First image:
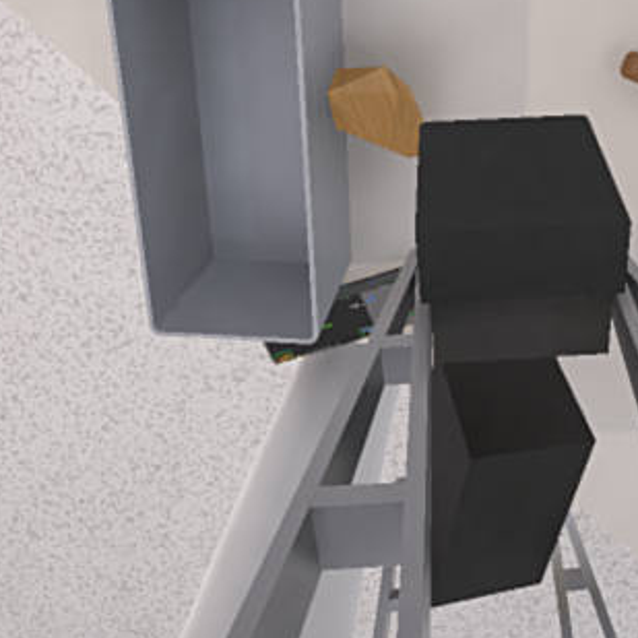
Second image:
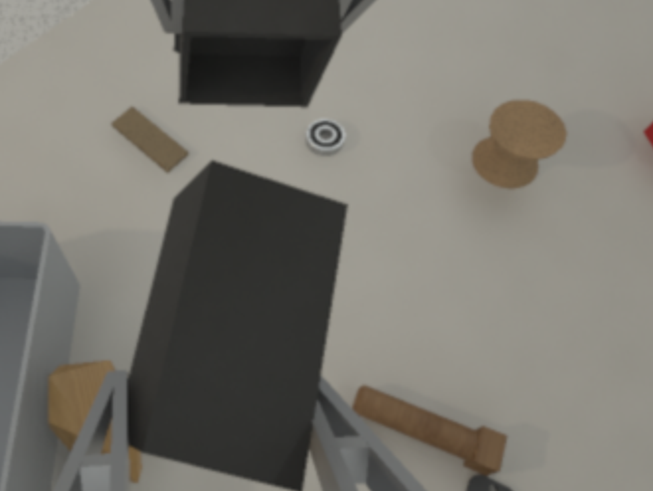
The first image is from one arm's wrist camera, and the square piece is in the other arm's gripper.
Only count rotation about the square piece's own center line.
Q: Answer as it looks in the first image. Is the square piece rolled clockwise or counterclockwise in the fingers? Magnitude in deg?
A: counterclockwise, 14 degrees
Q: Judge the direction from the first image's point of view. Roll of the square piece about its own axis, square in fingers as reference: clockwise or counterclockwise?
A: counterclockwise
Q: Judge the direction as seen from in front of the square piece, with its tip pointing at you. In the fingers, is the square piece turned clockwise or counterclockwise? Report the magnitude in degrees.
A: counterclockwise, 14 degrees
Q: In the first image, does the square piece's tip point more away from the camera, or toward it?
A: toward
